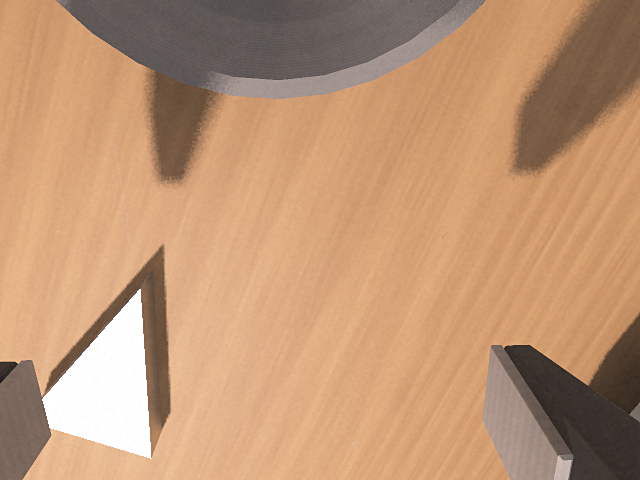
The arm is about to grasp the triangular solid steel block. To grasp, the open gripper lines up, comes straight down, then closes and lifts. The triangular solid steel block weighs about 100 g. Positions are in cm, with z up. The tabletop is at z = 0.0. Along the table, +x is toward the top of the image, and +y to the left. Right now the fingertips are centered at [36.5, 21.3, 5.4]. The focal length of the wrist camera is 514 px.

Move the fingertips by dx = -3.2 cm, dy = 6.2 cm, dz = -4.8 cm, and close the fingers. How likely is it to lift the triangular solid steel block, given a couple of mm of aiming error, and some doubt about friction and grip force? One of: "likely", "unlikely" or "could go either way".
likely

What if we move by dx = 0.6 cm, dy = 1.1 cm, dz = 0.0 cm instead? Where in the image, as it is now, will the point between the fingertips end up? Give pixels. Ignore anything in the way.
[205, 364]

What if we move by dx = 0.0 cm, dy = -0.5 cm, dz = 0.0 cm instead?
[293, 390]

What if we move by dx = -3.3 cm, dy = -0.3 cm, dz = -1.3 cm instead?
[285, 468]

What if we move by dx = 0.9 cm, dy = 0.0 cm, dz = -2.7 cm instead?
[273, 288]
